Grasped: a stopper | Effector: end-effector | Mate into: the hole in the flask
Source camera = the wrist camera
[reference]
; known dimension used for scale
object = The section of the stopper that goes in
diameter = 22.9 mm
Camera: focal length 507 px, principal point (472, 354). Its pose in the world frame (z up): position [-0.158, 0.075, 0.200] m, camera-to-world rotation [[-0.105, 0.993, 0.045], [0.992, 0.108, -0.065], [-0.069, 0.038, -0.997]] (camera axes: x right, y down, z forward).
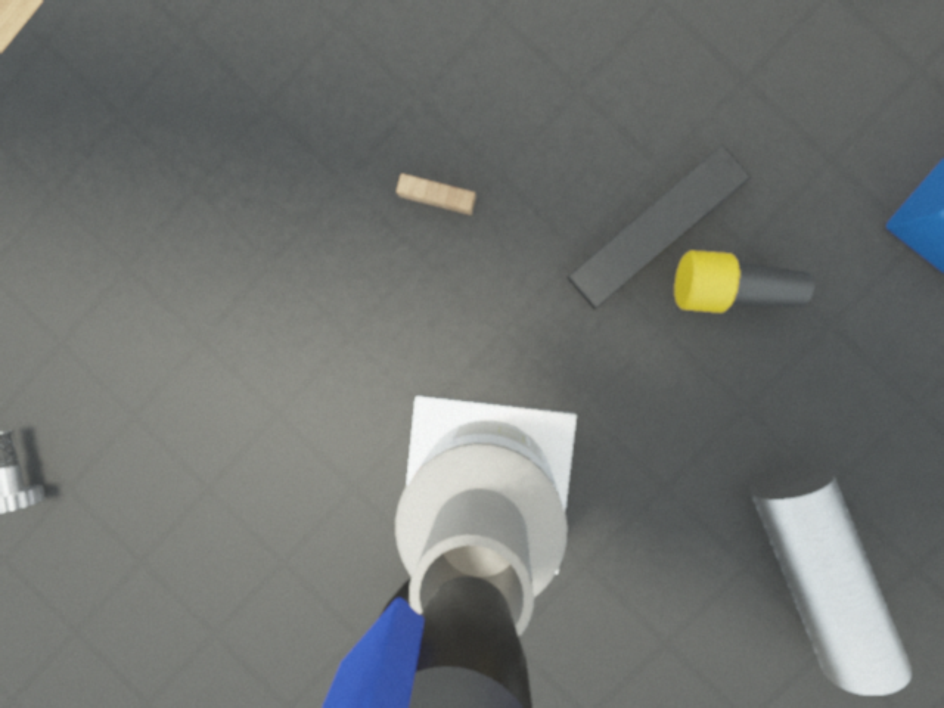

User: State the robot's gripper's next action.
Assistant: It's lined up and straight, so push it straight in.
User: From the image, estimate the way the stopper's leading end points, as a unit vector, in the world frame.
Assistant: [0.00, 0.00, -1.00]
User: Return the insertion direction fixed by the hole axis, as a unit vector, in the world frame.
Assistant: [0.00, 0.00, -1.00]
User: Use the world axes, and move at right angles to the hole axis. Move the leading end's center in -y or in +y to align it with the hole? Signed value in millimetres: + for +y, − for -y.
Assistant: 0
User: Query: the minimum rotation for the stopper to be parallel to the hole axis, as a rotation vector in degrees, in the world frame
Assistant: [0, 0, 0]
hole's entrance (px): (471, 597)
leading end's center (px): (468, 617)
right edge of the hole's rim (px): (523, 606)
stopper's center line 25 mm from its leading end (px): (456, 706)
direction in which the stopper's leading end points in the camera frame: [0.07, -0.04, 1.00]
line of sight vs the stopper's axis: 30 deg
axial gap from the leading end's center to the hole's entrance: 8 mm
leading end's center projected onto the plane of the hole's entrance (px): (471, 596)
